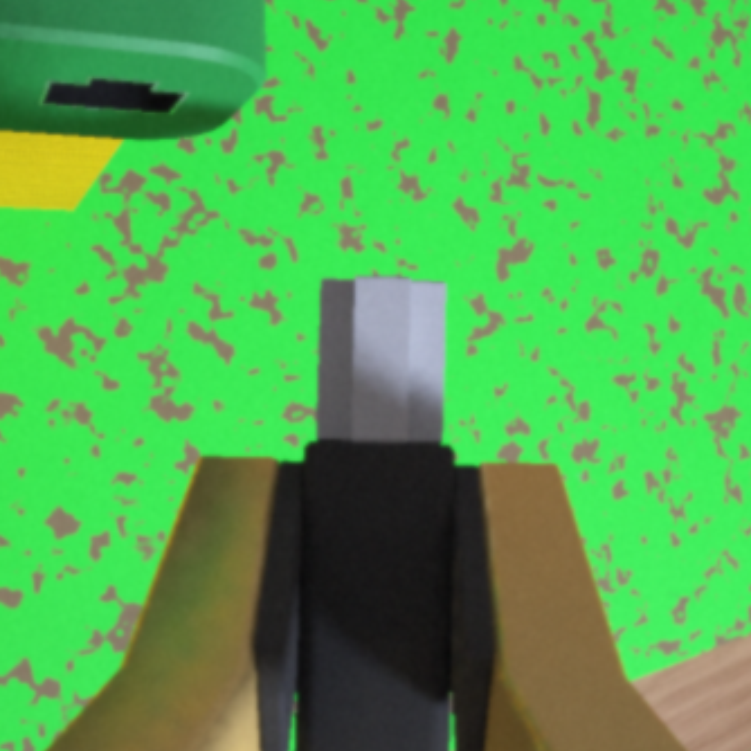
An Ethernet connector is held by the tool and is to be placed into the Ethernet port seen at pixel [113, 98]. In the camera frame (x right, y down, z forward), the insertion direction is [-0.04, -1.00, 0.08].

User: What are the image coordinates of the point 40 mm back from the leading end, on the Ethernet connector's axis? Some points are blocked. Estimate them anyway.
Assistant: (372, 718)
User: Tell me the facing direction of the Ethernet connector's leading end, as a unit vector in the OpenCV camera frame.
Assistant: [0.02, -0.99, 0.11]
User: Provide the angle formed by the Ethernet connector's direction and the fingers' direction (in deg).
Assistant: 52°
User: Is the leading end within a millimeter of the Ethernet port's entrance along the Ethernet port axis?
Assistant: No
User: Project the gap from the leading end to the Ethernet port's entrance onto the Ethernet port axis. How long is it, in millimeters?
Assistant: 18.9 mm
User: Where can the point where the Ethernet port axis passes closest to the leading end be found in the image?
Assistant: (116, 293)
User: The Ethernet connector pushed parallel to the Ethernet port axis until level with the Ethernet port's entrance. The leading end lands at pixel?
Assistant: (376, 89)
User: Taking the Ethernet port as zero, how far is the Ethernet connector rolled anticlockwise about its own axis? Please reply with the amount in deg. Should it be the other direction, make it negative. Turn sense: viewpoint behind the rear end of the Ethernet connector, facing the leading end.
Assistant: 23
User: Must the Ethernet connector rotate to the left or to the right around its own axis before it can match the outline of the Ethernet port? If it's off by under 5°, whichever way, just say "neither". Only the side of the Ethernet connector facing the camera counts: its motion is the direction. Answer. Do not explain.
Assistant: Right
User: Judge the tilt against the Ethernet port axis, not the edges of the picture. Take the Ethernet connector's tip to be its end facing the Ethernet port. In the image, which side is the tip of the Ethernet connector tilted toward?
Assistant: Right
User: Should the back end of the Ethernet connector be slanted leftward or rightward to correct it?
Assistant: It should be slanted rightward.
